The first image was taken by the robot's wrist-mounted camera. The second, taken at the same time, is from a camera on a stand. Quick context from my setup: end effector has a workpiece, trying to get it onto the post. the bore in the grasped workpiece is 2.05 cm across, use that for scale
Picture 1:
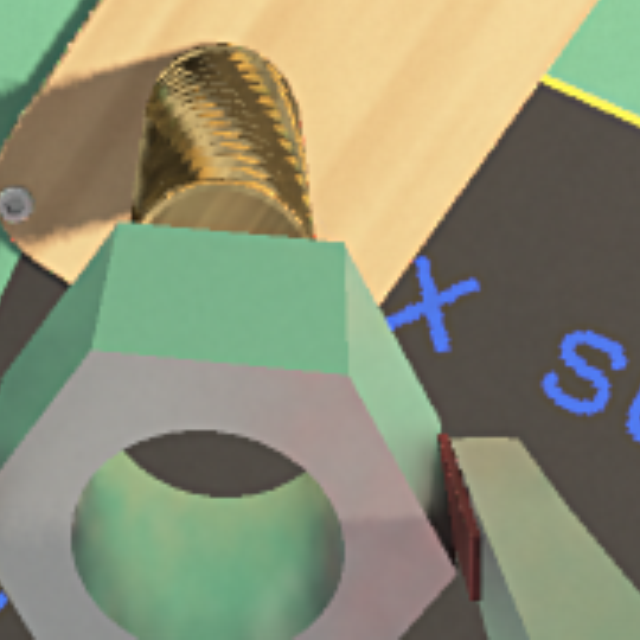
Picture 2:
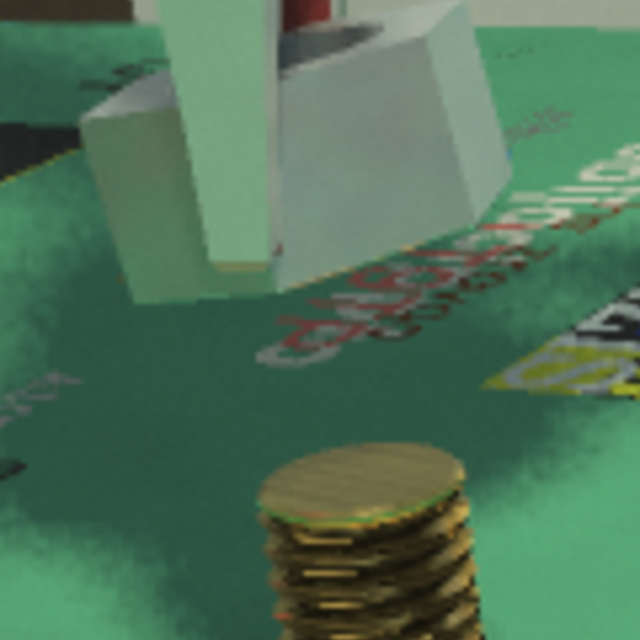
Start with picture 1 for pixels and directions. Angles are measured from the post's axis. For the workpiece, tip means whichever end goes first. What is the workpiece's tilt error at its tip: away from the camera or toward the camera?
The tip is off by 9° toward the camera.
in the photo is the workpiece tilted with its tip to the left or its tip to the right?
right
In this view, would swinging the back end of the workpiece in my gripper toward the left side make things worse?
Yes
